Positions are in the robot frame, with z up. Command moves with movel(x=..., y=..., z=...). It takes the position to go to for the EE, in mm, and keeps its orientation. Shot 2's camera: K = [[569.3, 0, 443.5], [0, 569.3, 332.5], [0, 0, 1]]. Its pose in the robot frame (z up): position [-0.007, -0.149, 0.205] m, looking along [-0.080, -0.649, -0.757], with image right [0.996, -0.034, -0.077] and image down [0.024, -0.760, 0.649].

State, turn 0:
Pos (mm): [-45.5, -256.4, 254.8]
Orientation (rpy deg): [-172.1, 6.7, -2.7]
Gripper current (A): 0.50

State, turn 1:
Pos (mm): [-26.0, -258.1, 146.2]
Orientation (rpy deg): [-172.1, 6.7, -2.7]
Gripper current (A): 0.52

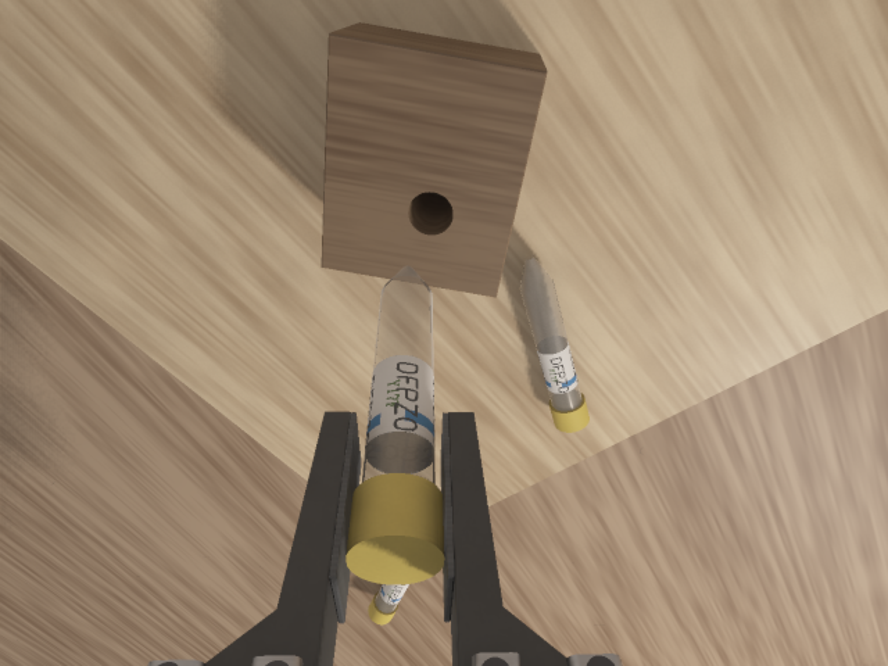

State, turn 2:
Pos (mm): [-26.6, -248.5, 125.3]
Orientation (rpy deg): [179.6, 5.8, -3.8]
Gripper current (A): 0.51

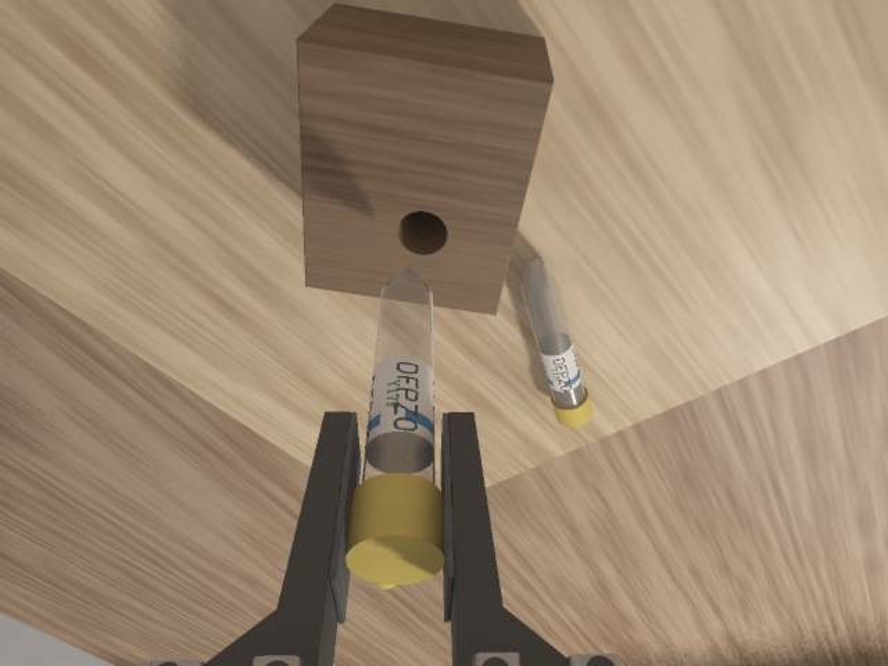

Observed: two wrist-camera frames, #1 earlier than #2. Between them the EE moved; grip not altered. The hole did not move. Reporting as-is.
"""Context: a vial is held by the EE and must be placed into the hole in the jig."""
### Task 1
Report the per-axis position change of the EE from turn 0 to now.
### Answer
[18.9, 7.9, -129.5]
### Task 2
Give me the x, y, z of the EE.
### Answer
[-26.6, -248.5, 125.3]
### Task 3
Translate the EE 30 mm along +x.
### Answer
movel(x=3.4, y=-248.5, z=125.3)
